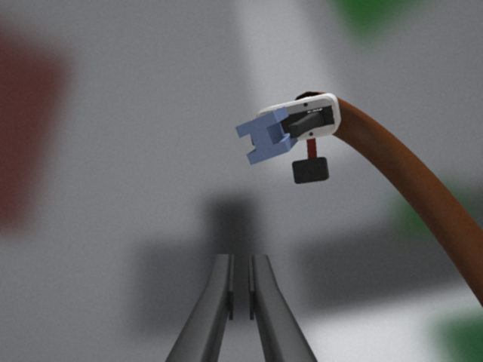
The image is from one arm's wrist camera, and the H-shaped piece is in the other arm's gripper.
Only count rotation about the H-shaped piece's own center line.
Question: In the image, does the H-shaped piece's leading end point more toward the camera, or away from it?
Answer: Toward
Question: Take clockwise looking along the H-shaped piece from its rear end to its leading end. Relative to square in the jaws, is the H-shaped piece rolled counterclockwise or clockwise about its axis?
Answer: Clockwise
